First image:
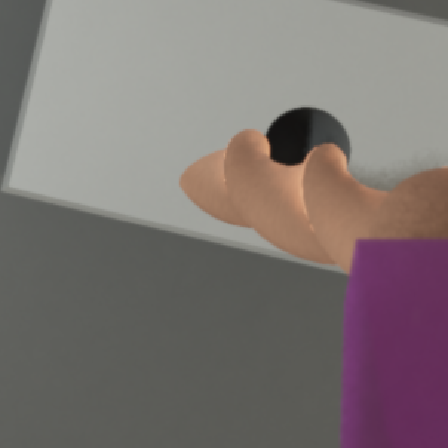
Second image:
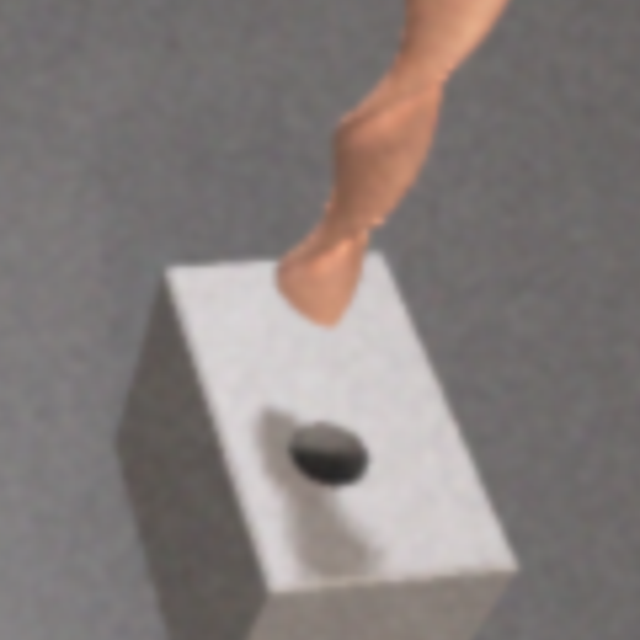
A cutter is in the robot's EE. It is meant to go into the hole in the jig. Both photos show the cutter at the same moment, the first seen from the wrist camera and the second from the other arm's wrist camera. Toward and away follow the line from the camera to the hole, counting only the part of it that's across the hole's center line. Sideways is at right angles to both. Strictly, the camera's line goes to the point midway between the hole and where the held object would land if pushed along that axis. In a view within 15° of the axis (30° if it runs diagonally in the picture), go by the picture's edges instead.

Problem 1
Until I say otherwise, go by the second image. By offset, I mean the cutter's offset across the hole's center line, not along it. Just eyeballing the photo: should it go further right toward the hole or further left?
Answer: It should go further right.
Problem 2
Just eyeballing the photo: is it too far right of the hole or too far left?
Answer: It's too far left.
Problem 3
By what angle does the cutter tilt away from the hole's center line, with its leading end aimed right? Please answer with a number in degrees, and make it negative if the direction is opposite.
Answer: -3
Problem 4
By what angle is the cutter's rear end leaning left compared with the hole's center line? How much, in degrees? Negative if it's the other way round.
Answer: -3
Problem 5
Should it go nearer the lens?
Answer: Yes
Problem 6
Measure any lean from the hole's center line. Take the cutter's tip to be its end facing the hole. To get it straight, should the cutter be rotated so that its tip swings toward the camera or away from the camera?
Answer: Toward the camera
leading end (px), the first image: (223, 170)
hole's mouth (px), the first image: (306, 150)
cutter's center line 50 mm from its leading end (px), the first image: (361, 216)
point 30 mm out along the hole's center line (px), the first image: (358, 156)
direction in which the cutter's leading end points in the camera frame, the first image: [0.00, -0.05, 1.00]
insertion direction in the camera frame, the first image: [0.10, -0.01, 1.00]
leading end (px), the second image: (305, 300)
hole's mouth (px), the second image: (329, 454)
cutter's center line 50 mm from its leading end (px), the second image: (426, 44)
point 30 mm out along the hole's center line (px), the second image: (392, 318)
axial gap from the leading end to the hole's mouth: 20 mm
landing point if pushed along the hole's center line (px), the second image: (270, 388)
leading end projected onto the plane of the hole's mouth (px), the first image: (203, 164)
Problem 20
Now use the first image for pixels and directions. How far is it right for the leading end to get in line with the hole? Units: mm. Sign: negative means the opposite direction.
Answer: 14
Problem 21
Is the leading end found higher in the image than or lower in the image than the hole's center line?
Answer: lower
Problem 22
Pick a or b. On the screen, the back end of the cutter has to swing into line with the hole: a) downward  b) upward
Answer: b
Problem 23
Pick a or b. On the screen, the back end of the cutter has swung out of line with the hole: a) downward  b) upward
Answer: a
